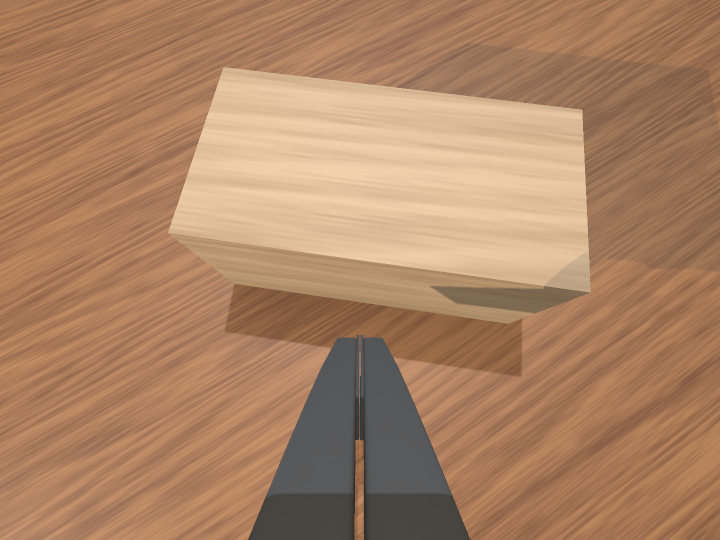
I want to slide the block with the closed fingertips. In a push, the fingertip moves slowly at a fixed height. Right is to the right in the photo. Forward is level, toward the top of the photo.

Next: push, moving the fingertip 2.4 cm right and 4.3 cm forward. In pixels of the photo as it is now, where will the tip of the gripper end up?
(438, 211)

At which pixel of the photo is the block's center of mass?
(381, 209)

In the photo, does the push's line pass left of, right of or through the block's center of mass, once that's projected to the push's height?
Right of it

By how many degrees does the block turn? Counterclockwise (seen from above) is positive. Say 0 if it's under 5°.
21
